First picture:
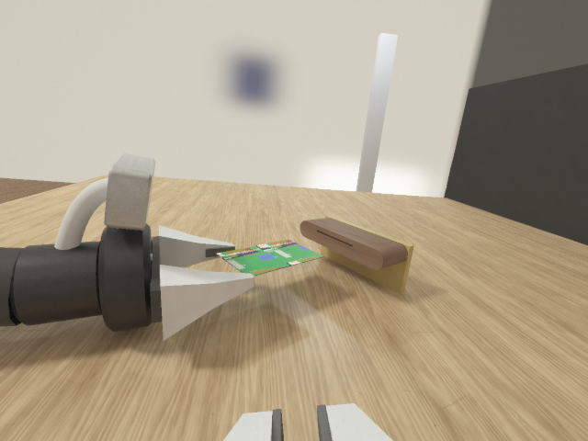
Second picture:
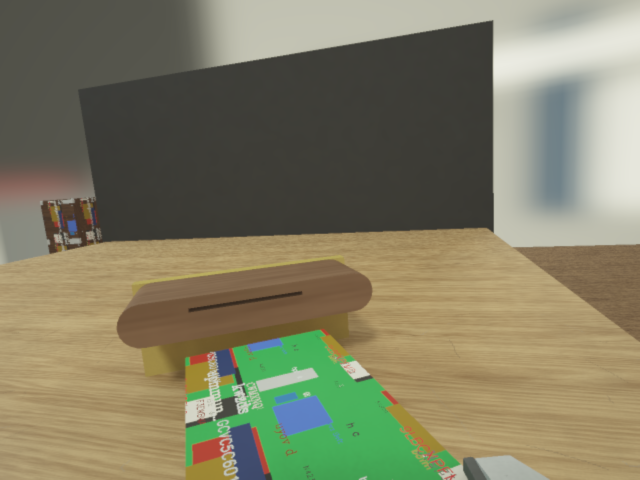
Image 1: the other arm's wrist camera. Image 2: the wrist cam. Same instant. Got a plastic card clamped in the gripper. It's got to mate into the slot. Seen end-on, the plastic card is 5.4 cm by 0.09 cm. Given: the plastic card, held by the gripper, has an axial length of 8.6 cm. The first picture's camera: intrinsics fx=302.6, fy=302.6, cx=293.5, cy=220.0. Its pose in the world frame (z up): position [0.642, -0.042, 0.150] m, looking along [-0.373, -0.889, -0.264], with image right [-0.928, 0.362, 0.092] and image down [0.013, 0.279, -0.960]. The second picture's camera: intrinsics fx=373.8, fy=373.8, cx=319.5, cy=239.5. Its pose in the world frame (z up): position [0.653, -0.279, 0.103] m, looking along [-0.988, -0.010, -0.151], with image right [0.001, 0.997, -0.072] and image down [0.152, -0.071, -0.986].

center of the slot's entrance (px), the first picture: (333, 237)
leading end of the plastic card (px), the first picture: (305, 247)
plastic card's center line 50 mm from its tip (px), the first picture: (265, 256)
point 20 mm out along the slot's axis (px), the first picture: (320, 240)
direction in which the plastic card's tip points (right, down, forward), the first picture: [0.75, -0.11, 0.65]
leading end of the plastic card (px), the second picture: (258, 343)
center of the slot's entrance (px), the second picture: (247, 301)
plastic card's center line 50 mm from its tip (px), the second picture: (293, 415)
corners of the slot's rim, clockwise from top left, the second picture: (189, 308), (301, 291), (301, 294), (189, 312)
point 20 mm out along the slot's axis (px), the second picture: (252, 314)
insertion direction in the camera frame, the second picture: [-0.29, -0.12, 0.95]
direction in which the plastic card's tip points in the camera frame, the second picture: [-0.34, -0.12, 0.93]
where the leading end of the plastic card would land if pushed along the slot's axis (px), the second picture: (248, 311)
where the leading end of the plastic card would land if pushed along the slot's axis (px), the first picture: (332, 242)

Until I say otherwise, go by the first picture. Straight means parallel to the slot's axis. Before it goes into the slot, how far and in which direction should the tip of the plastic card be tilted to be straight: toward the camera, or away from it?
3° toward the camera

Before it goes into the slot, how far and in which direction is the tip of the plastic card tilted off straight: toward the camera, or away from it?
3° away from the camera

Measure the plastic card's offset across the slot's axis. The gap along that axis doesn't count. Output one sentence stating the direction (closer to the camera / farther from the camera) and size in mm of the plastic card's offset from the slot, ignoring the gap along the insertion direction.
The plastic card is 2.6 mm farther from the camera.

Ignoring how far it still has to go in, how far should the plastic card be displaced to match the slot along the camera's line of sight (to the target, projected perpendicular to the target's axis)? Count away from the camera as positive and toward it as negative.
-2.6 mm

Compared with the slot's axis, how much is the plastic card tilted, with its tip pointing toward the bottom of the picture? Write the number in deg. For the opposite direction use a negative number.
-1

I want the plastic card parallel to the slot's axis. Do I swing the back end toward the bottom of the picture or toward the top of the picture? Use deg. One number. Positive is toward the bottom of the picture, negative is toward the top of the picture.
-1

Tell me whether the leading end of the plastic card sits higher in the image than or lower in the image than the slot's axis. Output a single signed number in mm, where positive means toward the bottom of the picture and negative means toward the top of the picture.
4.6

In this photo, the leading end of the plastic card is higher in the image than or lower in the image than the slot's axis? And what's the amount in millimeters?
lower, 4.6 mm
